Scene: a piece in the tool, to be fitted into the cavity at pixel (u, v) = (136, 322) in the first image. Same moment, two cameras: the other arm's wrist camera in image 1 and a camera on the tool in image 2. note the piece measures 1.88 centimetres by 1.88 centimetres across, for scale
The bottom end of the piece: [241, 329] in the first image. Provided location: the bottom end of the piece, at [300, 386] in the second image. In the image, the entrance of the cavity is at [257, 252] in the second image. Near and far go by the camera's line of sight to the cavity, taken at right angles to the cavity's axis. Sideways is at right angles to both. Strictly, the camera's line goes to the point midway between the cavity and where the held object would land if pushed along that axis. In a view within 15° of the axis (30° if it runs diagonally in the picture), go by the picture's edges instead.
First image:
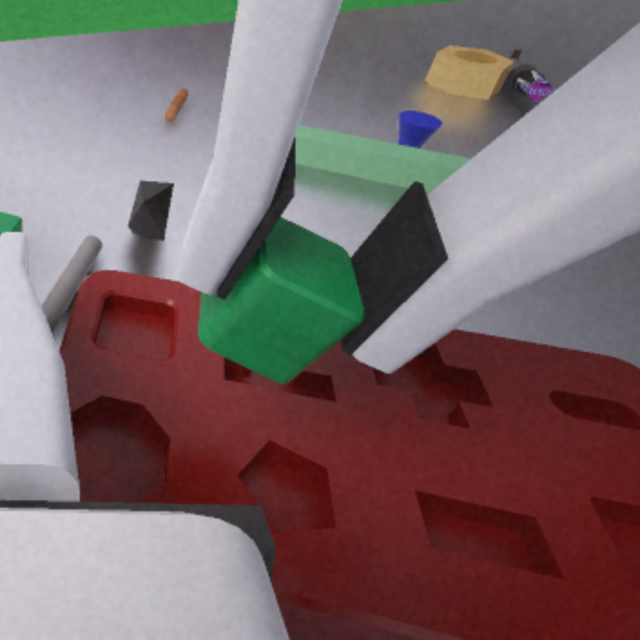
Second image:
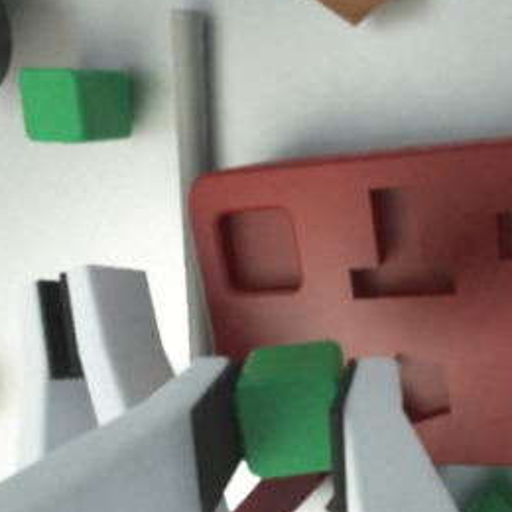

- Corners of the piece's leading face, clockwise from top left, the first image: [204, 280], [278, 316], [284, 385], [199, 344]
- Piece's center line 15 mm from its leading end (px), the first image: [289, 281]
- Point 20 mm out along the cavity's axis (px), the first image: [143, 266]
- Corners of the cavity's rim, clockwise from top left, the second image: [213, 214], [287, 208], [301, 290], [228, 294]
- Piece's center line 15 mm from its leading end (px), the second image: [294, 414]
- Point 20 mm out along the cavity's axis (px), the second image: [213, 271]
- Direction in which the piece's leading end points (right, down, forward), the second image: [-0.09, -0.26, 0.96]
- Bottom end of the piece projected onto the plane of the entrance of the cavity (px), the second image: [351, 342]
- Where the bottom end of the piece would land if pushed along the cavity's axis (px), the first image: [215, 416]
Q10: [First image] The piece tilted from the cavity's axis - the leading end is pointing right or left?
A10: Left
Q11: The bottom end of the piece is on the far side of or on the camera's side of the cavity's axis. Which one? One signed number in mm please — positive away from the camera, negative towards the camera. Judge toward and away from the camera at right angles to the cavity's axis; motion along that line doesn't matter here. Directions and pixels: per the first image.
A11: -22
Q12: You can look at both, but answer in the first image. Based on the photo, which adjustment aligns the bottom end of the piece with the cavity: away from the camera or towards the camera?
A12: Away
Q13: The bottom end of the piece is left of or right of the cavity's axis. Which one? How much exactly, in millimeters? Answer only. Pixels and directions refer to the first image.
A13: 23 mm right
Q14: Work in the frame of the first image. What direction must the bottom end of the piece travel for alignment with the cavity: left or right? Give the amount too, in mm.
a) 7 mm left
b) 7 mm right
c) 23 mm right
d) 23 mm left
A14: d
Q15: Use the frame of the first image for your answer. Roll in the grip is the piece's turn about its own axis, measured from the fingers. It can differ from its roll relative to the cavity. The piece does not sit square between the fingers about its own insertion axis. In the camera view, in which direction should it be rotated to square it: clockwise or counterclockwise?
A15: Clockwise
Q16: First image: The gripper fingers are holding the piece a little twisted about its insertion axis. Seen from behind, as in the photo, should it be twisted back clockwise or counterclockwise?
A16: Clockwise
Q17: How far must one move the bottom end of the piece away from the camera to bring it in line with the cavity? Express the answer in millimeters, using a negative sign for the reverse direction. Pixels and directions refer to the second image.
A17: 9
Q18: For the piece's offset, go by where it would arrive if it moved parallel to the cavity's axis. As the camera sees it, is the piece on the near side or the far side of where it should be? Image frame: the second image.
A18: the near side
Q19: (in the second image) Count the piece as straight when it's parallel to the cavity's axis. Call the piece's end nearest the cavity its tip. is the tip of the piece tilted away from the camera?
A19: yes
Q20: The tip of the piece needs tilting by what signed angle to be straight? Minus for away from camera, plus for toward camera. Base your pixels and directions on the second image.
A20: +18.5°
